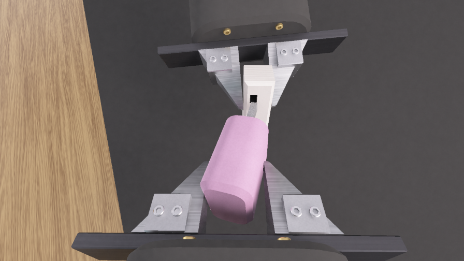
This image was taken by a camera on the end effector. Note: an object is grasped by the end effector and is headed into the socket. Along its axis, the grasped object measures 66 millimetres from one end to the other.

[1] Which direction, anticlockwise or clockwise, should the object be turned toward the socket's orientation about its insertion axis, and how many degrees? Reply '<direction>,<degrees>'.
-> clockwise,4
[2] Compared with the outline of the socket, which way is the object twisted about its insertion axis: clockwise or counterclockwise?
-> It's twisted counterclockwise.
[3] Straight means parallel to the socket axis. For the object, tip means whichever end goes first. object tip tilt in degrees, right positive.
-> 15
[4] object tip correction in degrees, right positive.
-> -15
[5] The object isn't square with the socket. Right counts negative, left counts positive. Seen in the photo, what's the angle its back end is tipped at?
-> 15°
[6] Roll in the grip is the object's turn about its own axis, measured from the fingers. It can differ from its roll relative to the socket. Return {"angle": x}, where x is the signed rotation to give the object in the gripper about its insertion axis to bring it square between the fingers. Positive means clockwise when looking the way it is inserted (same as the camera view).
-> {"angle": 4}
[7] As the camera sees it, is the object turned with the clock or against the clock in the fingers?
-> against
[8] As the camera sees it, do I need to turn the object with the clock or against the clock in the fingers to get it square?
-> with
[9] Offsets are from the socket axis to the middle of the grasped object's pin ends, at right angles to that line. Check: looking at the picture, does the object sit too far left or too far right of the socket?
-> Too far right
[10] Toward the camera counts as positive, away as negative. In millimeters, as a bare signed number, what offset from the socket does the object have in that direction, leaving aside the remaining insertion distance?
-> -2.9
